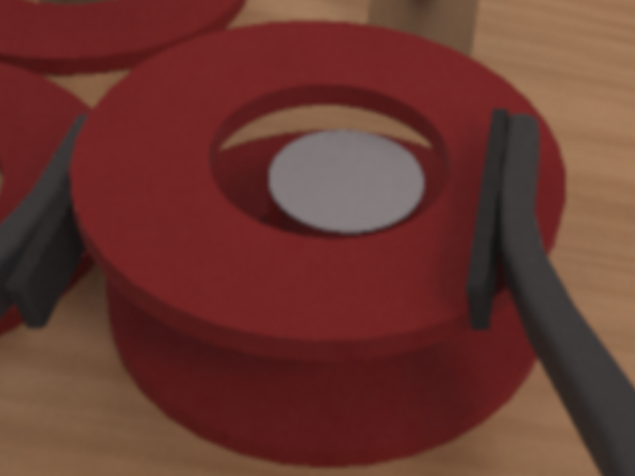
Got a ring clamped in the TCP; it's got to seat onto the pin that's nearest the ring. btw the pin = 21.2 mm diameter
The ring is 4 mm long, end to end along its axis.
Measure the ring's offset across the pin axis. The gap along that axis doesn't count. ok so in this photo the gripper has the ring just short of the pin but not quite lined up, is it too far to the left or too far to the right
too far to the left
